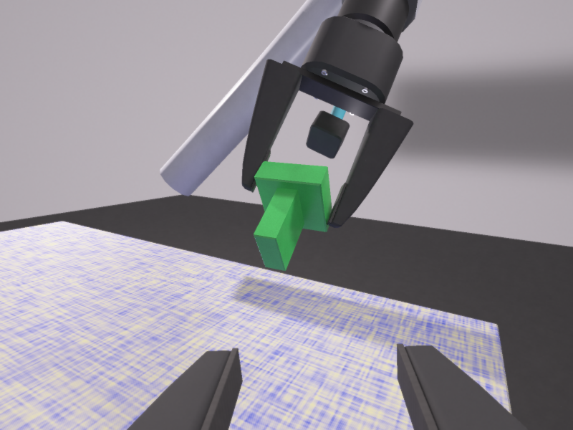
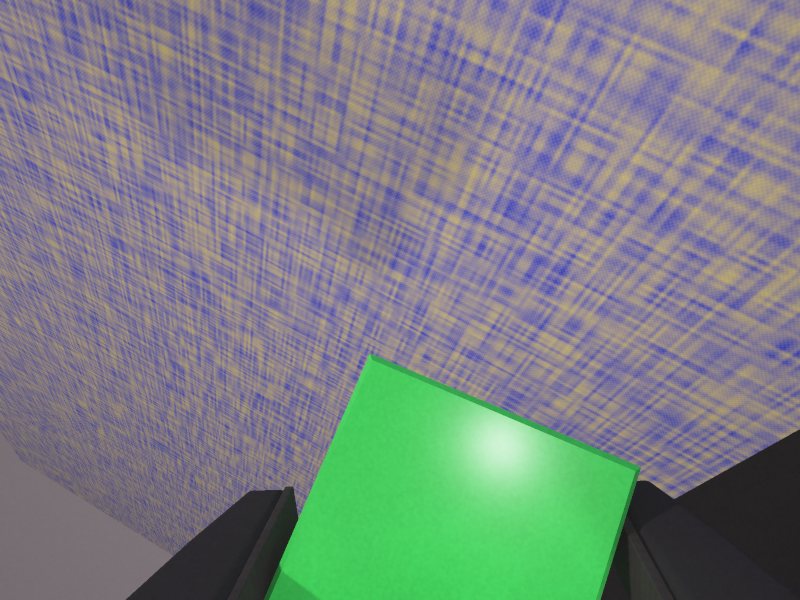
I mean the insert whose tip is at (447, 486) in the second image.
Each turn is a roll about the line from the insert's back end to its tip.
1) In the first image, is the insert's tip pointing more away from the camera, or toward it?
Toward
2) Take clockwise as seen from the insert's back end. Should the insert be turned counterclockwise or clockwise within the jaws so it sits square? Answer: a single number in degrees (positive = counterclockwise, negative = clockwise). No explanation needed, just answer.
25
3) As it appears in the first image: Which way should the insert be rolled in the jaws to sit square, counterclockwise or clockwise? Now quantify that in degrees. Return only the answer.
25 deg clockwise
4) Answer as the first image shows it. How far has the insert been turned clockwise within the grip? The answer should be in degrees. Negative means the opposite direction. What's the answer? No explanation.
-25
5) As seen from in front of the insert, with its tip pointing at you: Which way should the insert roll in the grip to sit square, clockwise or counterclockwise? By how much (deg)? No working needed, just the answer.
25 deg clockwise
